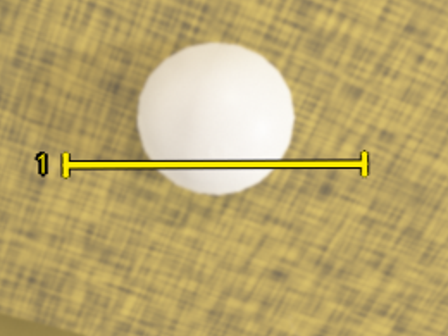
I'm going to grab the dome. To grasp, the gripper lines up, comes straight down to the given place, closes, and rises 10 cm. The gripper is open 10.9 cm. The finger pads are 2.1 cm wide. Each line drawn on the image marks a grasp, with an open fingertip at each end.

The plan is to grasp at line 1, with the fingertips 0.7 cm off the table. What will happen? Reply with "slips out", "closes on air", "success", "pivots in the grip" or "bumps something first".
success
